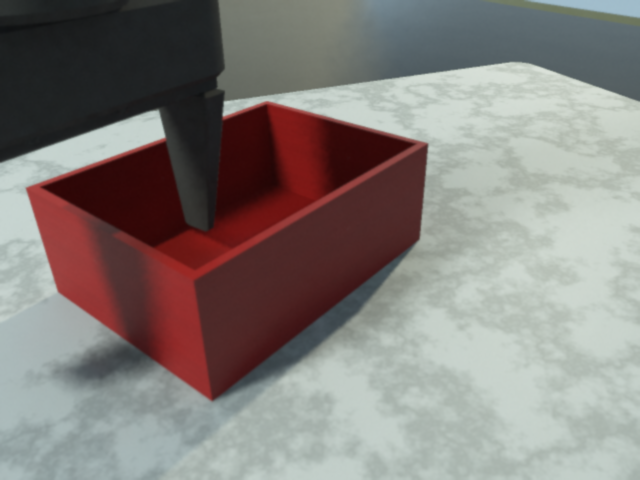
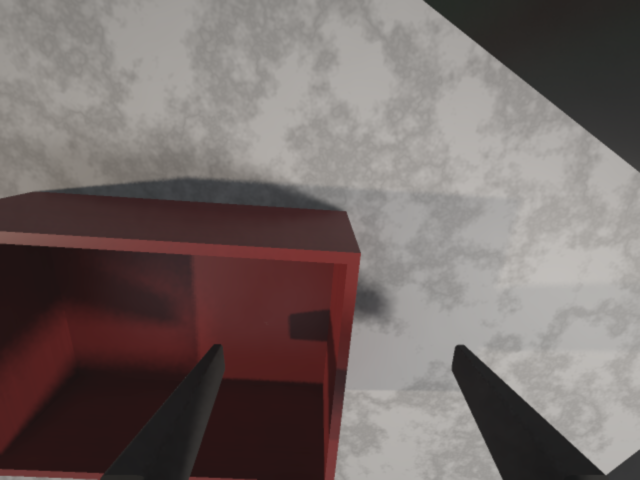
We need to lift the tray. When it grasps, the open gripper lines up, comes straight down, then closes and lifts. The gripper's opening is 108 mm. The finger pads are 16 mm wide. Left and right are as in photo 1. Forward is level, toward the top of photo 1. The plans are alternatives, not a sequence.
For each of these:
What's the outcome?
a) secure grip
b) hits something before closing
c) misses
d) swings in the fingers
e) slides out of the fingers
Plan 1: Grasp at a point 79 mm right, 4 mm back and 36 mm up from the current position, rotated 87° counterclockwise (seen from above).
c
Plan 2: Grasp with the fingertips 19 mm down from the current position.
a
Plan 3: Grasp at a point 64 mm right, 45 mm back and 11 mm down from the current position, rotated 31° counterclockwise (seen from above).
a
